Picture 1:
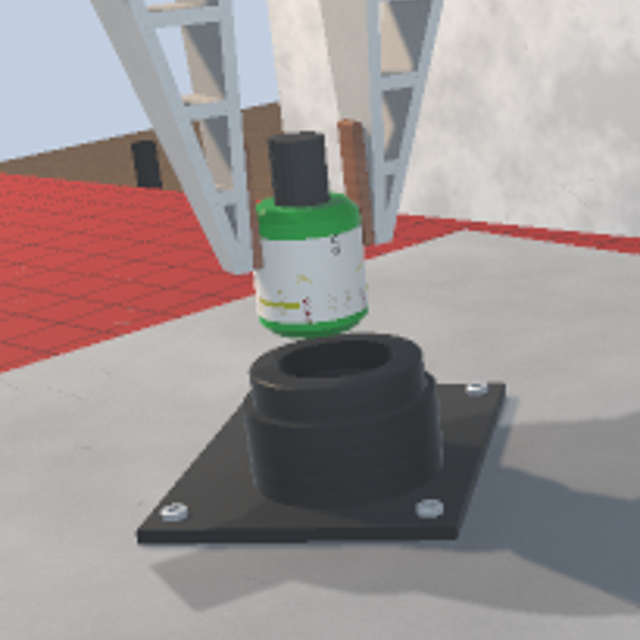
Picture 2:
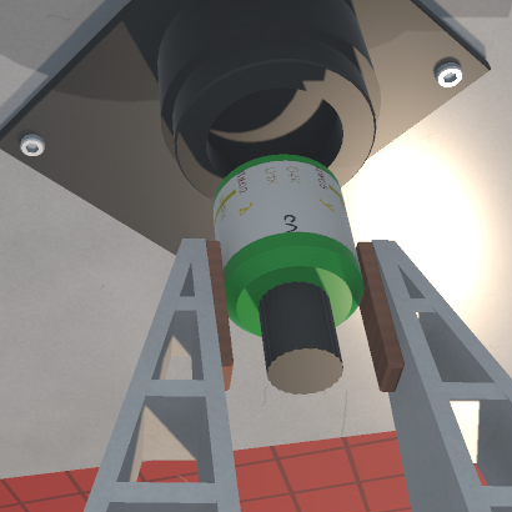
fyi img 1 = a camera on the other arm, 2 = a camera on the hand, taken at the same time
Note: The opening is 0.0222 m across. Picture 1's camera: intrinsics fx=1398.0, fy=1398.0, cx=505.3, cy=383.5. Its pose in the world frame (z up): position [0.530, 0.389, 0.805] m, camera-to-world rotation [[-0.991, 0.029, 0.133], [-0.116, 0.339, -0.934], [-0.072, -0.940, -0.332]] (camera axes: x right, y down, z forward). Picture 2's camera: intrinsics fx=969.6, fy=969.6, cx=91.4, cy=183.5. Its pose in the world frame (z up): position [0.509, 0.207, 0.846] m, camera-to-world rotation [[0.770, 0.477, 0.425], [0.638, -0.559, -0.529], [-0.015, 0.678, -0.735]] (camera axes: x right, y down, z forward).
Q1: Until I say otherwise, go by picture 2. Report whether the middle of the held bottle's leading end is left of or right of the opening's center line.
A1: Left
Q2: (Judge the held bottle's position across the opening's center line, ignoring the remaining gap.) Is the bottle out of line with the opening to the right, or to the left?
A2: left
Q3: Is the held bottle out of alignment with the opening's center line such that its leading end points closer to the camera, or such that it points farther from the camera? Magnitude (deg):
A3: Farther, 1°
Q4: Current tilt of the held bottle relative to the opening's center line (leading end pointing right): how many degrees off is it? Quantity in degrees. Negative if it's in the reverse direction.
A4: 0
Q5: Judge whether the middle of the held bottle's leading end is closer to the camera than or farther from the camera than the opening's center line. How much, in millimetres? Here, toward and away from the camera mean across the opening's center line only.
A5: Farther, 6.7 mm
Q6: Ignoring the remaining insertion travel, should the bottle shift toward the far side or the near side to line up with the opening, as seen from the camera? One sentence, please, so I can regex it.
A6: It should shift toward the near side.
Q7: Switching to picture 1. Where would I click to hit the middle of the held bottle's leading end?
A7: [315, 324]
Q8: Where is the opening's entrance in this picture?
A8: [335, 358]
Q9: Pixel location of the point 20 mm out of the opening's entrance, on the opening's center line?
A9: [323, 255]
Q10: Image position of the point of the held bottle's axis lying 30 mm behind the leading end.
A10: [299, 169]
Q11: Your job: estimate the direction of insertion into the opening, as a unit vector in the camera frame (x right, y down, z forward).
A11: [0.07, 0.94, 0.33]
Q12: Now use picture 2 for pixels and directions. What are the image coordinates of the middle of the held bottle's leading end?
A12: [275, 194]
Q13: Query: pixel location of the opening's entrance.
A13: [274, 142]
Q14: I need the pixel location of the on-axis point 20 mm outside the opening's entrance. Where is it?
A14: [291, 229]
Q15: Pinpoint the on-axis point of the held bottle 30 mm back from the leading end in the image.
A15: [299, 337]
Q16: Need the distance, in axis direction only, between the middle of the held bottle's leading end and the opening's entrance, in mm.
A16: 5.2 mm
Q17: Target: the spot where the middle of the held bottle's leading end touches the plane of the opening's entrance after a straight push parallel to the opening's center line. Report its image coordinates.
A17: [271, 173]
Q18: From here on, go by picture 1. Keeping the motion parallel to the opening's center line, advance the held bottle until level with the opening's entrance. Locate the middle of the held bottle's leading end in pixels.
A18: [318, 351]
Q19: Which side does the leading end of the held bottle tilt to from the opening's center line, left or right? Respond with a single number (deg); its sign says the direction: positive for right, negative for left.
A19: -1
